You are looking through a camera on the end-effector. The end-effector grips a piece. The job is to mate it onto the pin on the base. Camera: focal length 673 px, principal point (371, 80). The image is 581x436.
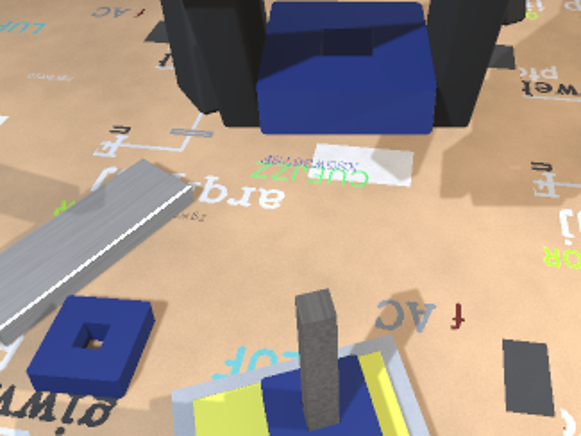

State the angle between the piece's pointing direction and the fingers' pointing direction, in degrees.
23°

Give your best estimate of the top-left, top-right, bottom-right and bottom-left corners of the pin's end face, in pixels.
(294, 295), (328, 287), (337, 316), (302, 324)

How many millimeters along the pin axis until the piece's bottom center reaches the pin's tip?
66 mm

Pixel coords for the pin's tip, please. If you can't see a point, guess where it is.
(315, 305)

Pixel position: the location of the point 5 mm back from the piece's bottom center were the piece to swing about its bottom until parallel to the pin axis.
(346, 62)

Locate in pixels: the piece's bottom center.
(347, 84)

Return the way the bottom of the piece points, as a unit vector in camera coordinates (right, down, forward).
[-0.02, 0.81, 0.59]

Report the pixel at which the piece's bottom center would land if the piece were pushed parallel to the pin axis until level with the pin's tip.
(348, 306)

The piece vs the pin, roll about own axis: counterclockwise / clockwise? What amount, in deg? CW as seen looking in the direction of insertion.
Clockwise, 15°

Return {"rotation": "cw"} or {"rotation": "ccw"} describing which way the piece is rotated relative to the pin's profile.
{"rotation": "cw"}
